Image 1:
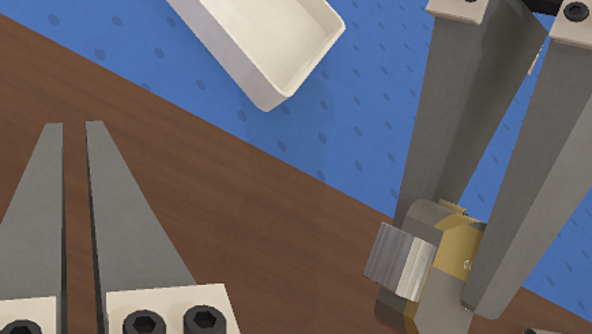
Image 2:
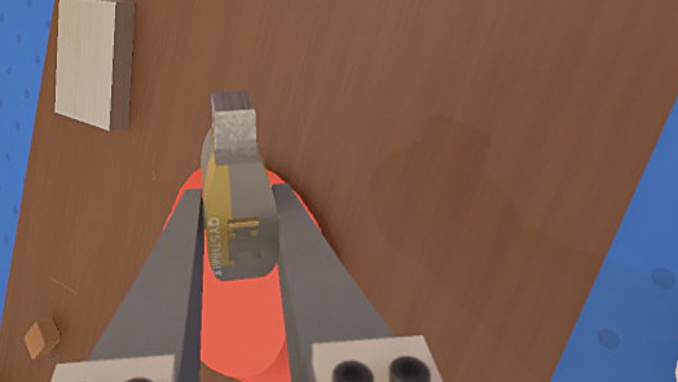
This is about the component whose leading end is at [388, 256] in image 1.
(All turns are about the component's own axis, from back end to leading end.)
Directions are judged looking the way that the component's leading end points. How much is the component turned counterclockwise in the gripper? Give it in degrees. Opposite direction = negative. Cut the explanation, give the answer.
-3.9
